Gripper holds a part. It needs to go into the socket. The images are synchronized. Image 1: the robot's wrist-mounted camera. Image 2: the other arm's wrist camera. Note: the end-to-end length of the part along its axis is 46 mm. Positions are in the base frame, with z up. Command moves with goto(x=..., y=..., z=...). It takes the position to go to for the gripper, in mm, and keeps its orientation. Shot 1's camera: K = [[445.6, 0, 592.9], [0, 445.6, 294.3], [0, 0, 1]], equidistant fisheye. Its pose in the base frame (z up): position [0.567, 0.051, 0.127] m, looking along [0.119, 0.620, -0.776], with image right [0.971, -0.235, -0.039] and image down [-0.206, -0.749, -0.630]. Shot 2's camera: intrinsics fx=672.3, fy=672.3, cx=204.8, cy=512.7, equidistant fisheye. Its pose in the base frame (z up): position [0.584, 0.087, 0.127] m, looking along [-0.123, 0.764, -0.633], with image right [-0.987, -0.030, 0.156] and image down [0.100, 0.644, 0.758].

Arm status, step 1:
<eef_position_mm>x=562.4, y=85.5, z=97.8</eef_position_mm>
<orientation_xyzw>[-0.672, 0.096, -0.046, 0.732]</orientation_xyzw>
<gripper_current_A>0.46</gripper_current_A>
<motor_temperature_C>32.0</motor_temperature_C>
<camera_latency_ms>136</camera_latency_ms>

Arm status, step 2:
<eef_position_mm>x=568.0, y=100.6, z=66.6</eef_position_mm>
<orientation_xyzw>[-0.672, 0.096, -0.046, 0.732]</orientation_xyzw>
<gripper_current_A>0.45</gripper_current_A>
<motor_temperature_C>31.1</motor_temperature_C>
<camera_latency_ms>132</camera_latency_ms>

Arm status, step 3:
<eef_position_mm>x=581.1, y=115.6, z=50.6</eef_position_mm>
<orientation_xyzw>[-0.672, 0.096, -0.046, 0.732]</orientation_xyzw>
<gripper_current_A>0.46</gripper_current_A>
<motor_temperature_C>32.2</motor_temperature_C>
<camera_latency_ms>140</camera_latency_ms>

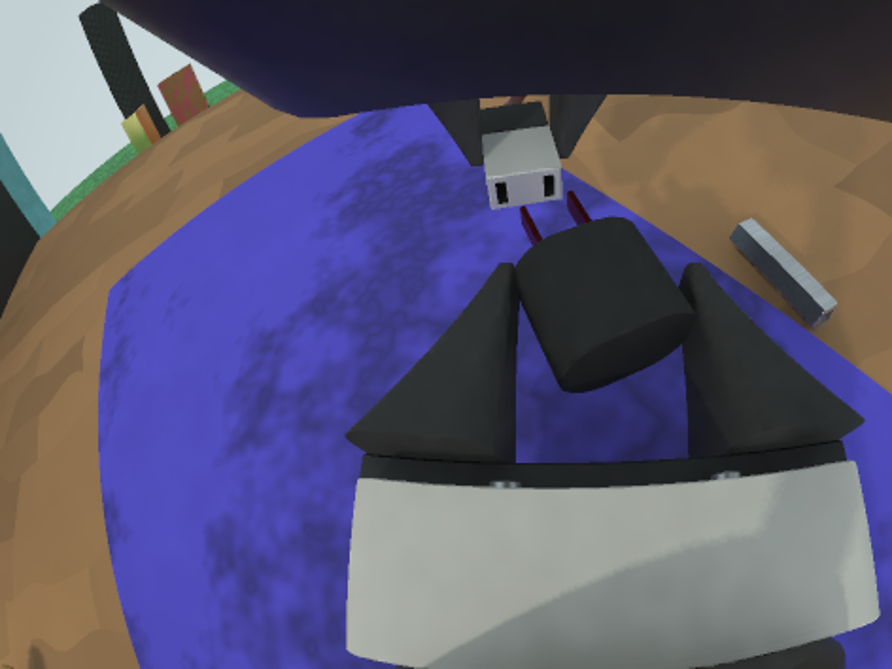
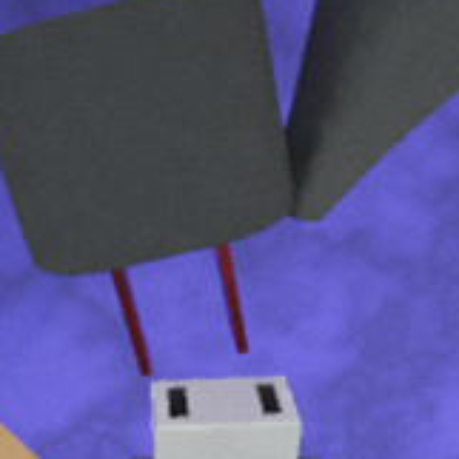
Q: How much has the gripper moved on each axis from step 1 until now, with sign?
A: x=18.7, y=30.1, z=-47.2
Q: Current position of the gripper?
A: x=581.1, y=115.6, z=50.6
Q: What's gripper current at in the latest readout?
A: 0.46 A
